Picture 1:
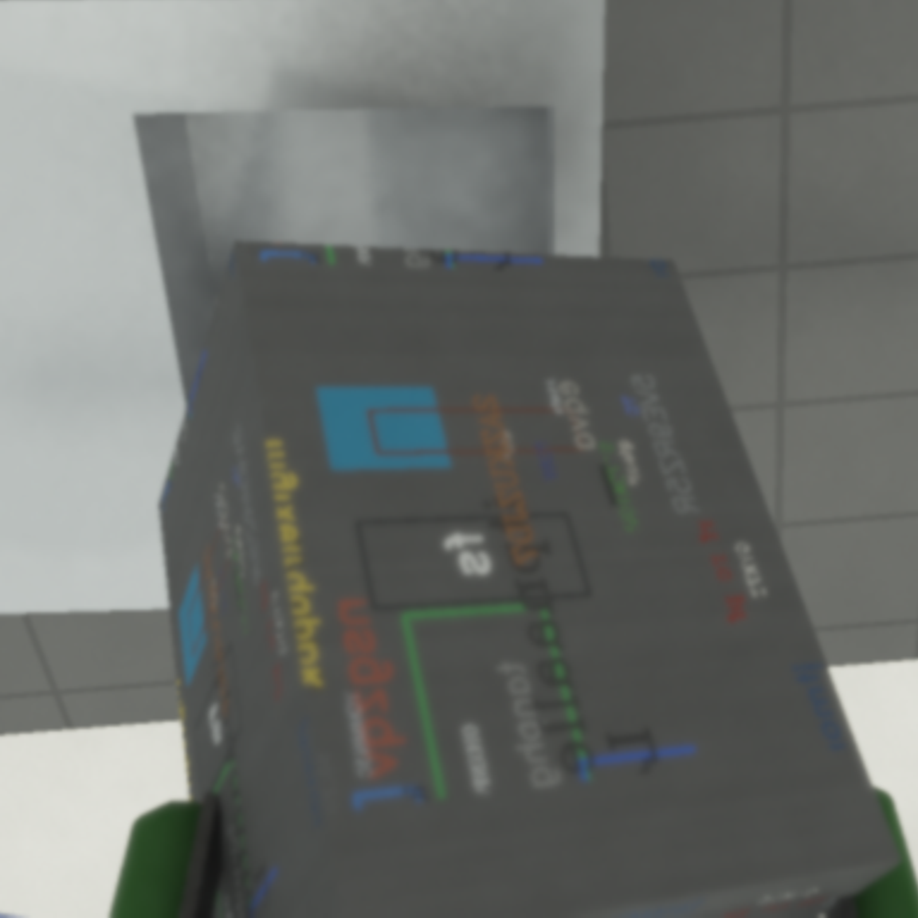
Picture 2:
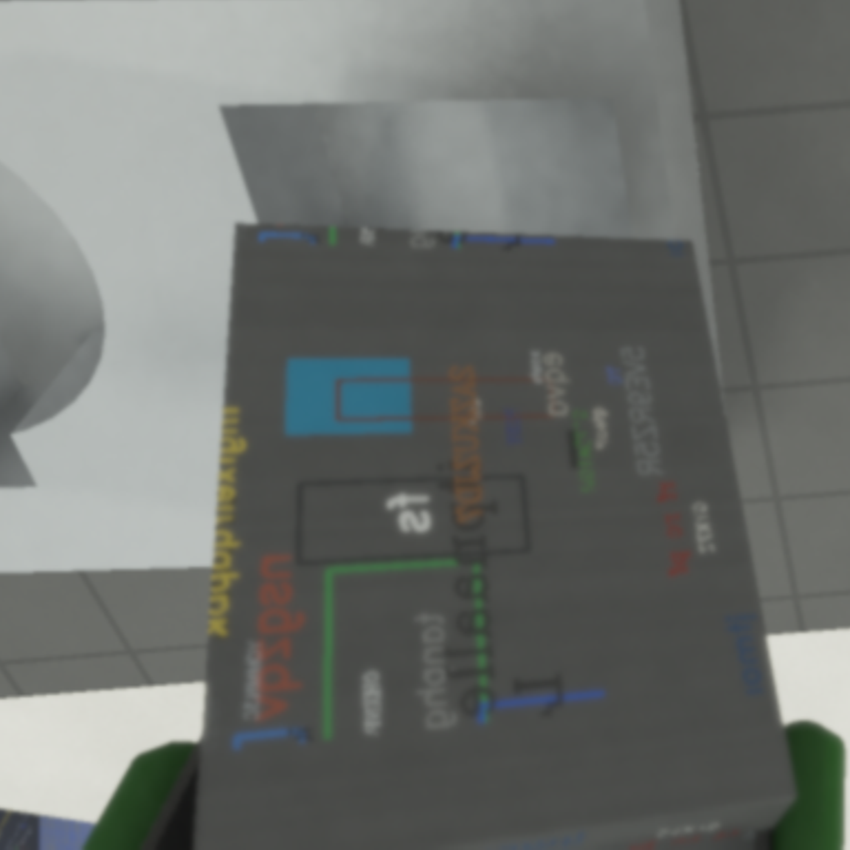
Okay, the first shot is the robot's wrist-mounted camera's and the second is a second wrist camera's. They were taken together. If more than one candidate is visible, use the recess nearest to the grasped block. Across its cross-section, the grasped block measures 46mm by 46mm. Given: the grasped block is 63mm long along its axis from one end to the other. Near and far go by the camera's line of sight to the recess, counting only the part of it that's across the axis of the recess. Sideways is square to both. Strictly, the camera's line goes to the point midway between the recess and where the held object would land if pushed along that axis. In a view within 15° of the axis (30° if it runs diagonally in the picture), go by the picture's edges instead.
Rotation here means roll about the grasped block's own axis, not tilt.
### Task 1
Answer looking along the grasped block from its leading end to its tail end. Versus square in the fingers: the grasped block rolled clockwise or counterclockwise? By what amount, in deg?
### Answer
20 degrees counterclockwise
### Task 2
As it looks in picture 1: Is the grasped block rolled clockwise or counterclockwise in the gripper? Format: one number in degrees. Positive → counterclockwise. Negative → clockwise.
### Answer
-20
